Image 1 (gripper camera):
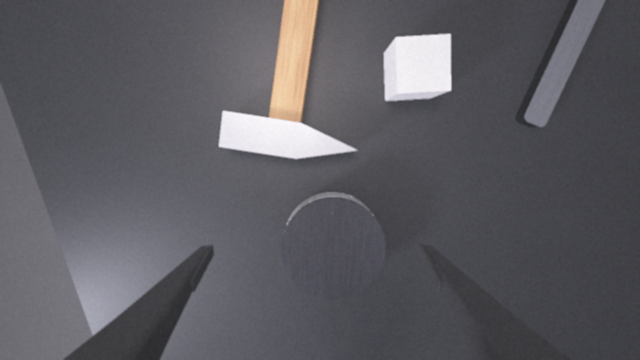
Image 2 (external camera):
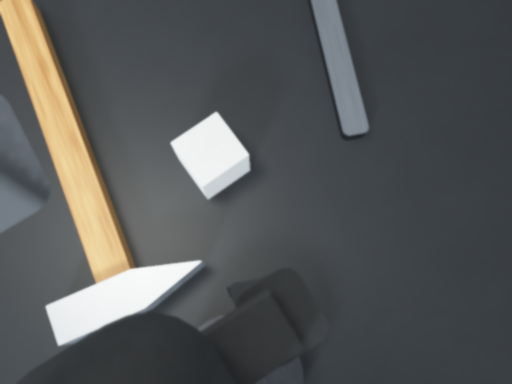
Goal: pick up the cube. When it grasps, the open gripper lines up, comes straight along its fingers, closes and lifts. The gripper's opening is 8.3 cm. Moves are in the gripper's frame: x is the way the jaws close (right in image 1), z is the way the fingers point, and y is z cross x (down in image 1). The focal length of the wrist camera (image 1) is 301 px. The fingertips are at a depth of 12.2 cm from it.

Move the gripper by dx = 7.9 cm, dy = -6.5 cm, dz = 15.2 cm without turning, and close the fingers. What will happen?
It's held firmly, and lifts cleanly.

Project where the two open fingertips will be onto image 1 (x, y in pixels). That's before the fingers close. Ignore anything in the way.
(364, 67) and (468, 68)

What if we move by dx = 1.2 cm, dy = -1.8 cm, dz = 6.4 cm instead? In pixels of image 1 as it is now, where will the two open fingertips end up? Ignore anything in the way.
(265, 158) and (408, 158)

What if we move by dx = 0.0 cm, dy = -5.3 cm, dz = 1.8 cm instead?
(211, 109) and (421, 109)

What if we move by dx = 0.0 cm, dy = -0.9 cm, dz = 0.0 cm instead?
(210, 230) and (421, 229)
